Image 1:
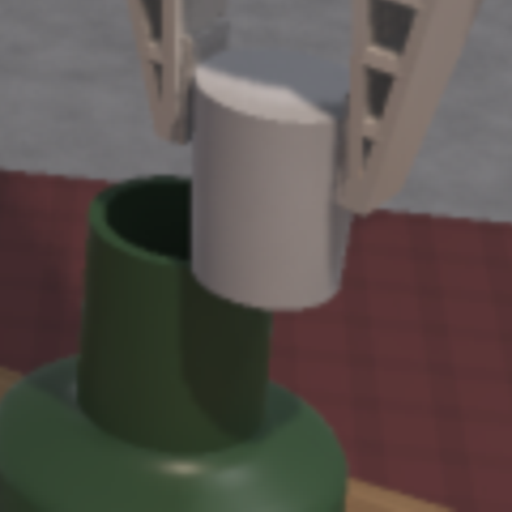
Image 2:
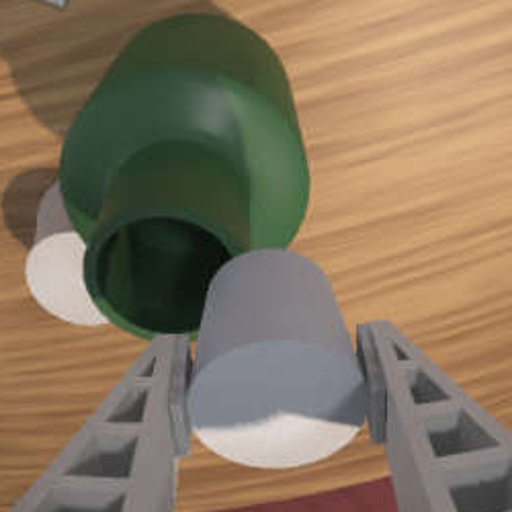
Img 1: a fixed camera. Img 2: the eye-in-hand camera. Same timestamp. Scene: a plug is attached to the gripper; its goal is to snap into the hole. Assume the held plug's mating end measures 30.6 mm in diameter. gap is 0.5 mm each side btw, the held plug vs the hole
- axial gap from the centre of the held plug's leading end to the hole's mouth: 0.03 cm
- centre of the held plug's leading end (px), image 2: [270, 300]
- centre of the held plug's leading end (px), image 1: [265, 272]
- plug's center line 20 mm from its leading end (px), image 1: [274, 174]
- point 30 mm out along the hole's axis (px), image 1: [195, 78]
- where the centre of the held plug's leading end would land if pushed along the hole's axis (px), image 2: [270, 299]
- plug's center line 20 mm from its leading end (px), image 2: [273, 352]
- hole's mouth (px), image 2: [166, 278]
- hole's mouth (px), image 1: [184, 220]
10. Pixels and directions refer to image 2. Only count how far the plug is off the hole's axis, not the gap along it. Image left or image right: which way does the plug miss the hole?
Image right
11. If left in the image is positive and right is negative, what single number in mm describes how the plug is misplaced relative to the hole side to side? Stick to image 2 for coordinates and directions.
-23.1 mm
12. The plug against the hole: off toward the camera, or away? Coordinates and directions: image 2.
away
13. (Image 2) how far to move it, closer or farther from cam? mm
closer, 4.3 mm
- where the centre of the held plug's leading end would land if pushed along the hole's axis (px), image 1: [264, 273]
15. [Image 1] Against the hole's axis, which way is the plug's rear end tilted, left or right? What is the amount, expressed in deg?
0 deg
